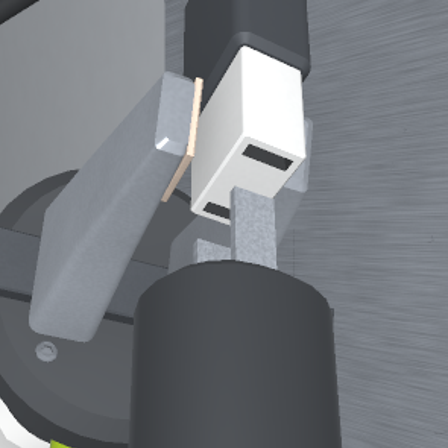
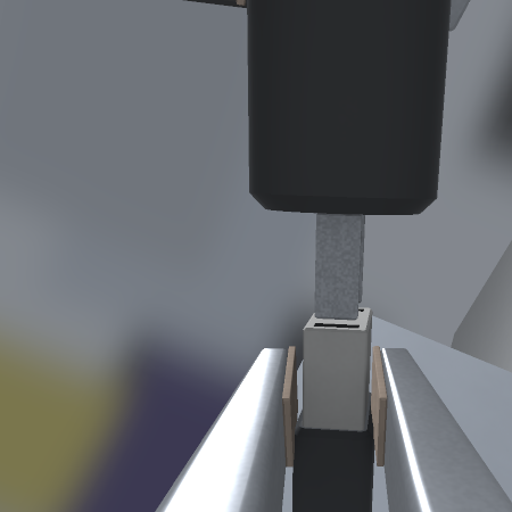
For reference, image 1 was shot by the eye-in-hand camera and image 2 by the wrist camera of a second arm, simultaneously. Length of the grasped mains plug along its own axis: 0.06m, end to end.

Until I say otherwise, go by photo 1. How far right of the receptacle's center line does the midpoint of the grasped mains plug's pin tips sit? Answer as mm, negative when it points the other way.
-2
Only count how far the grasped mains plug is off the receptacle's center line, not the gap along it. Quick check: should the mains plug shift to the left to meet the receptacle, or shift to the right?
It should shift to the right.
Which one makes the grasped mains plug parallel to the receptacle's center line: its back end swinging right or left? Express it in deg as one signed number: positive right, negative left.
0
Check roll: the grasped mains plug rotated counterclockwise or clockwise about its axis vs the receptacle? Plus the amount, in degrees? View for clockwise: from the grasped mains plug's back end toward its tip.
counterclockwise, 1 degree
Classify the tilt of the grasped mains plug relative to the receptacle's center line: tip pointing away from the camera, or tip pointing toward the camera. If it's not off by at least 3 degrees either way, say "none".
none
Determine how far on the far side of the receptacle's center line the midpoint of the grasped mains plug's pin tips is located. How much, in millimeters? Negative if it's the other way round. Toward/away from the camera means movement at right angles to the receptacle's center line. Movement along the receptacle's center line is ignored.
5
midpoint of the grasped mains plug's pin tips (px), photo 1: [232, 220]
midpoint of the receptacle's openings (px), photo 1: [246, 186]
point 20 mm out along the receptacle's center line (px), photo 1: [248, 303]
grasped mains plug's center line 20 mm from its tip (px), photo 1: [234, 336]
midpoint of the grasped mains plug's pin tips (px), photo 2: [339, 310]
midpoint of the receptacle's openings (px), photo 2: [340, 317]
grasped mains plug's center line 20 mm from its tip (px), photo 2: [343, 177]
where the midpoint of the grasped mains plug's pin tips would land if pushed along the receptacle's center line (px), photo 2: [339, 323]
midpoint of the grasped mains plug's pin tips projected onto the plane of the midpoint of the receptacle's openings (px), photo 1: [232, 208]
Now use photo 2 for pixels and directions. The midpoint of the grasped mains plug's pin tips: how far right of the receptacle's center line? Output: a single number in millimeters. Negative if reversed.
0
